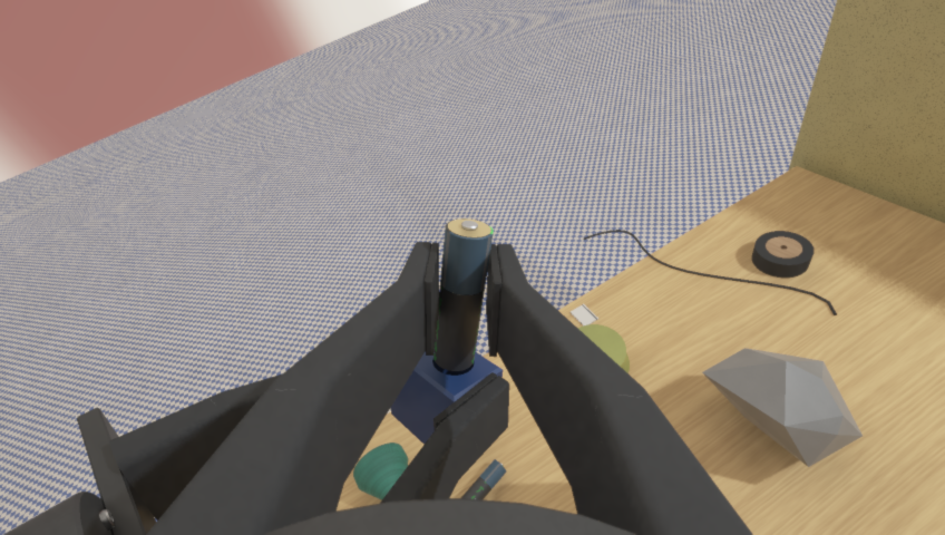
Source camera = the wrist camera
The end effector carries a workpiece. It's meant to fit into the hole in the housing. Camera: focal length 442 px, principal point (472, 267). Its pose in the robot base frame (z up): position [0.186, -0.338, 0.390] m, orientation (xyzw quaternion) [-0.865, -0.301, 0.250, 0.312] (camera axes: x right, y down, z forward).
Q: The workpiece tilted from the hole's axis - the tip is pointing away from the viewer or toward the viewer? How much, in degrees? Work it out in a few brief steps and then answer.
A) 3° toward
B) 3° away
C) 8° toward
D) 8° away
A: If it were straight, the workpiece would be seen about 52° from end-on
It's seen about 49° from end-on
Its rear end leans 52 - 49 = 3° toward the viewer, so its tip points away from the viewer
Final answer: B

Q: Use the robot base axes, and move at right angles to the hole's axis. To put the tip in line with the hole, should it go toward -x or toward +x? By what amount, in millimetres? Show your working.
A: Move to the right ≈ -0.1 mm, along [0.70, 0.65, -0.31]
Move away from the viewer ≈ 0.1 mm, along [-0.72, 0.63, -0.30]
x: -0.1 × 0.7 + 0.1 × -0.72 = -0.1 mm
Final answer: -x, 0.1 mm

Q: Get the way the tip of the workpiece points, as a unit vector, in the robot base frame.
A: [-0.06, -0.43, -0.90]

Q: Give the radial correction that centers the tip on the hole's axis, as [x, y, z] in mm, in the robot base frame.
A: [-0.1, 0.0, 0.0]

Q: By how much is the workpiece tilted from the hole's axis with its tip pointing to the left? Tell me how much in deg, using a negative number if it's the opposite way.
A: 2

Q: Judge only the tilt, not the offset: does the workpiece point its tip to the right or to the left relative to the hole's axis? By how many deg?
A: Left, 2°

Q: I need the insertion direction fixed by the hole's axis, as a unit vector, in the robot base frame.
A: [0.00, -0.43, -0.90]
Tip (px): (453, 357)
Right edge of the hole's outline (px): (474, 362)
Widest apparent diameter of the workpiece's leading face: 41 px
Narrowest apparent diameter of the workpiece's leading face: 27 px
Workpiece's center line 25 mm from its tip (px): (461, 298)
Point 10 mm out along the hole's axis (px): (454, 338)
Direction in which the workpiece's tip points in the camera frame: [-0.11, 0.87, 0.49]
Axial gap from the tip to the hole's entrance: 1.7 mm
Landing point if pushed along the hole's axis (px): (453, 361)
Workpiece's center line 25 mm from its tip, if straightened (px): (457, 296)
